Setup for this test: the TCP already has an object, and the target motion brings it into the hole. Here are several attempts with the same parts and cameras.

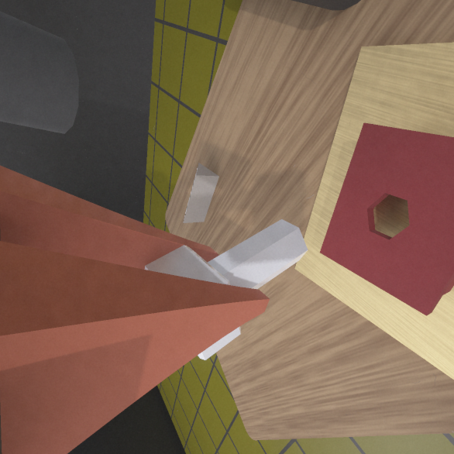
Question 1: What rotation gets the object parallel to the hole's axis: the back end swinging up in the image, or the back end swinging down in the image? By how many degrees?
21 deg up

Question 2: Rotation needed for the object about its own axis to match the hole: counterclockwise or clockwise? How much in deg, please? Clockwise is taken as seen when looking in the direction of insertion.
0 deg

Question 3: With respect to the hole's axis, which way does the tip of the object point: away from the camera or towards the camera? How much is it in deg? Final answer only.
8 deg towards

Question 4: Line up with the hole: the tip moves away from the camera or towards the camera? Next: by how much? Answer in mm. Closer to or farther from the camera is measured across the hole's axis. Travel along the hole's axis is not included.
20 mm towards

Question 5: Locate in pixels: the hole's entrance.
[387, 216]

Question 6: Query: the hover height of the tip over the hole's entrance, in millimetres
31

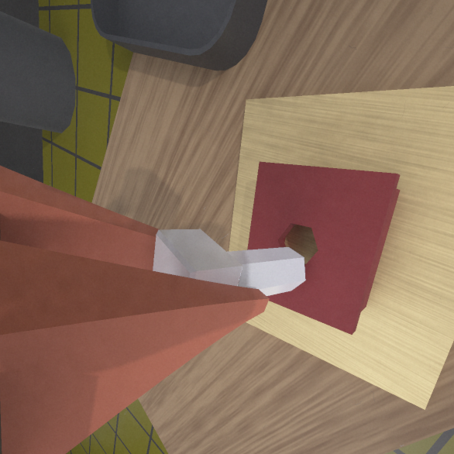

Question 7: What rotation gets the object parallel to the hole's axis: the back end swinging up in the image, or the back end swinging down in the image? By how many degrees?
6 deg down

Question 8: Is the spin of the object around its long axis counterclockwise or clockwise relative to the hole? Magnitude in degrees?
12 deg clockwise

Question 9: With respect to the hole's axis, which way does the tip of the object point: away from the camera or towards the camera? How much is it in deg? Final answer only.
13 deg towards

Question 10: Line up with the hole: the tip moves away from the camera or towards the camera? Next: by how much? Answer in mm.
4 mm towards

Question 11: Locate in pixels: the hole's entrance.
[297, 244]

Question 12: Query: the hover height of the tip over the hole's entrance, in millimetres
2

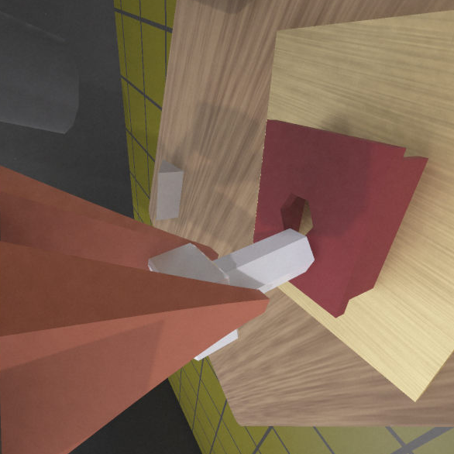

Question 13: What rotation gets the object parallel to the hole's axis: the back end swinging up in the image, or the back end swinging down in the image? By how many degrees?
8 deg up

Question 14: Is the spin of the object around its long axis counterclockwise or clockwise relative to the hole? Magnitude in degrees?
4 deg counterclockwise

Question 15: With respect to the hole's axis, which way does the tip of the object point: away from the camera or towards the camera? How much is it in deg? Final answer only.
6 deg towards

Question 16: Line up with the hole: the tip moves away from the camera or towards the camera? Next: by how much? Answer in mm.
1 mm towards

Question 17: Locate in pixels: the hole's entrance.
[295, 217]

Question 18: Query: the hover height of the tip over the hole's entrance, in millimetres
2
